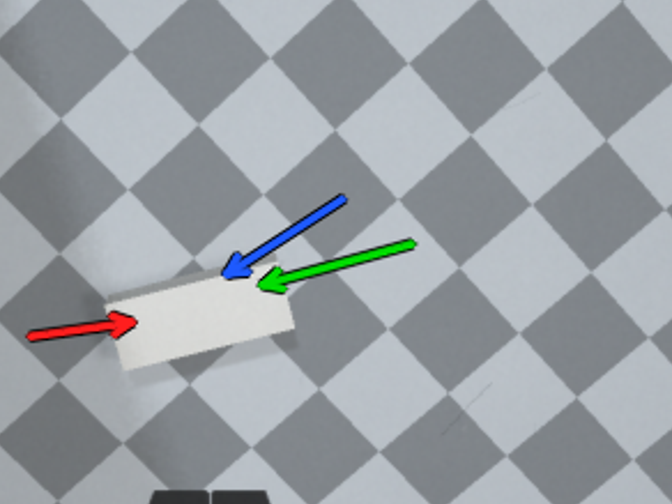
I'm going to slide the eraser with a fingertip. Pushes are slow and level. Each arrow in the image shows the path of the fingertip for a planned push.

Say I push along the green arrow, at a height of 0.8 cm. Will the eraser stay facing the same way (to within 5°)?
Yes.
